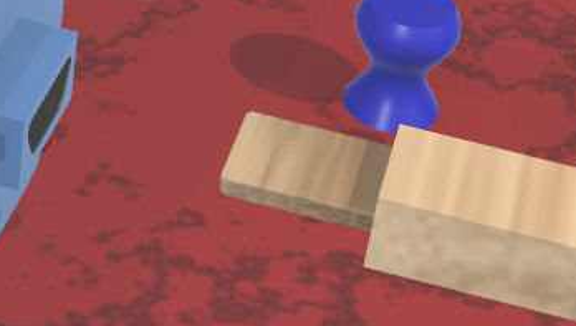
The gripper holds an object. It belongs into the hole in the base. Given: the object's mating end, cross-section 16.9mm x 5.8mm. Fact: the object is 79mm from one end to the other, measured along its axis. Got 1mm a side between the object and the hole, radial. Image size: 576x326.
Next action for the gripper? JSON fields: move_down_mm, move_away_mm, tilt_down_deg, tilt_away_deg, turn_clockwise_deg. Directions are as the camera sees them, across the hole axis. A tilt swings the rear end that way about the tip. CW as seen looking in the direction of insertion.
{"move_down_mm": -0.1, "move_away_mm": 0.1, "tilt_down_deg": 0, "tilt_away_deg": 0, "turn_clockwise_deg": 0}
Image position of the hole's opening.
x=49, y=109
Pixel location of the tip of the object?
x=232, y=156
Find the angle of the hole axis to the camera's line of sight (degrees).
77 degrees
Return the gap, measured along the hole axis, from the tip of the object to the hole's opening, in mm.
29 mm
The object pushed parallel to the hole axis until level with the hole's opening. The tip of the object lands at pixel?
x=48, y=110
